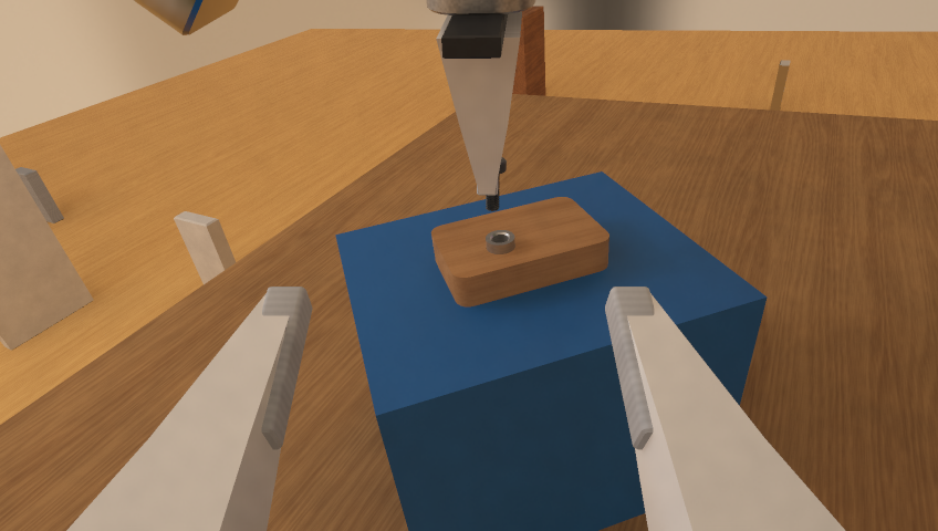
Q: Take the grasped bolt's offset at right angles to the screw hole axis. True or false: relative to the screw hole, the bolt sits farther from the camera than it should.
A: True
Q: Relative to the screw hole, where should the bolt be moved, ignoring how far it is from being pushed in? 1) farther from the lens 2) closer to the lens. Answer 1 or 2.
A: 2
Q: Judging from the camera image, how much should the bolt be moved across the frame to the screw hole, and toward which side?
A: 2.3 mm toward the right
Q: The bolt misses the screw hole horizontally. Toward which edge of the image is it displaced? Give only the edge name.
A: left
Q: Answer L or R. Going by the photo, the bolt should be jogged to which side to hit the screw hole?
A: R
